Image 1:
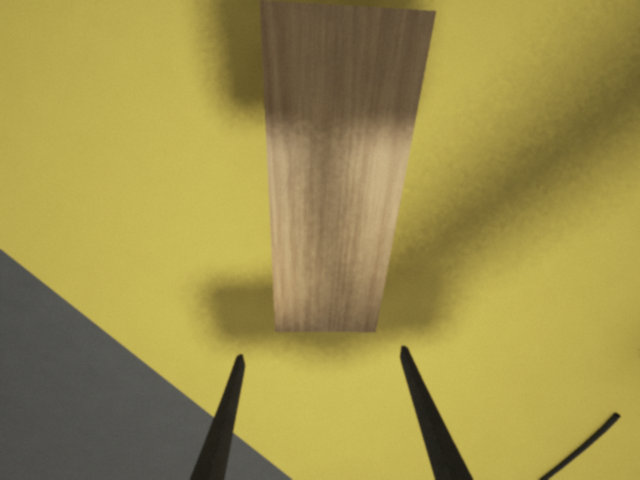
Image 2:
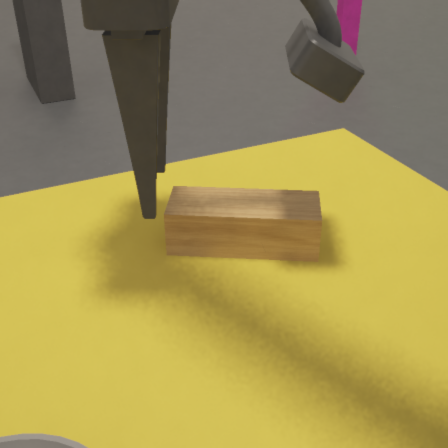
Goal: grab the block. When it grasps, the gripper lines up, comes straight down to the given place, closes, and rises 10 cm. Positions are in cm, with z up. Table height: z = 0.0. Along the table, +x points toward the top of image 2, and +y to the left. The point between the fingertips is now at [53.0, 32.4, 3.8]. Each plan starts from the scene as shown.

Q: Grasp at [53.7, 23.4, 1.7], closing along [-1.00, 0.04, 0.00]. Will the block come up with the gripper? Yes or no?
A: No

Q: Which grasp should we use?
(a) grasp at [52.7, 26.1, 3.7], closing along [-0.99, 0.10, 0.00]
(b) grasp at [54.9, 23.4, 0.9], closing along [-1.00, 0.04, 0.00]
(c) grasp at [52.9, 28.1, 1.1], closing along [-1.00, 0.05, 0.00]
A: (c)

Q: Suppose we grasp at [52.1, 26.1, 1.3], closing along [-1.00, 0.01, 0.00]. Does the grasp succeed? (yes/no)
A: yes

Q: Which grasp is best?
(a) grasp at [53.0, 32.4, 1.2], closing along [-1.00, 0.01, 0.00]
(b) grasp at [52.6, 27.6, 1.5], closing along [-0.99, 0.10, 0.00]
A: (b)

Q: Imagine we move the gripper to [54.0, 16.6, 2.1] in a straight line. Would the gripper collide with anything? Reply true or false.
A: true

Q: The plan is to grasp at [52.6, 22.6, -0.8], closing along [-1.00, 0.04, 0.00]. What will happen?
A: A finger hits the table on the way in.

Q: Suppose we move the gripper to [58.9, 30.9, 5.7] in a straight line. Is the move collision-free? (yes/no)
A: yes
